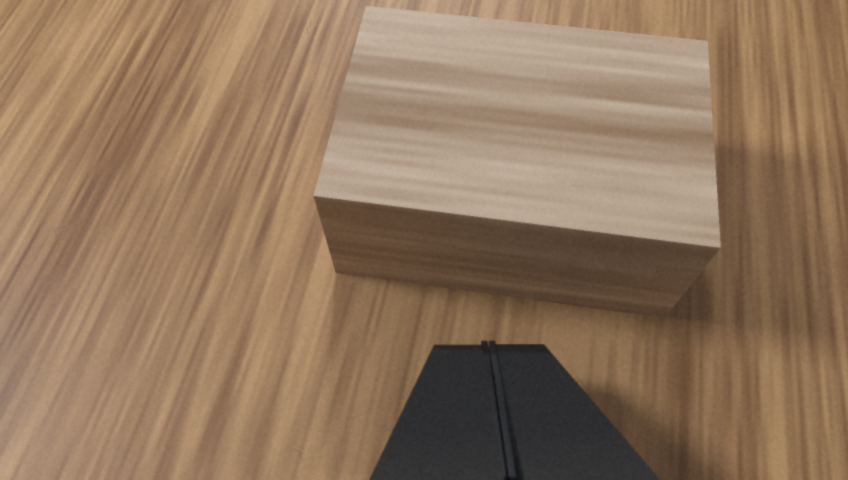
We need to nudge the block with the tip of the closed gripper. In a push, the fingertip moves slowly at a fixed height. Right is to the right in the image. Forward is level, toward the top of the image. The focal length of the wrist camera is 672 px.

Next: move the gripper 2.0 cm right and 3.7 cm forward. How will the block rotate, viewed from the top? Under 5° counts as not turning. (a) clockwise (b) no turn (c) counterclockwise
c
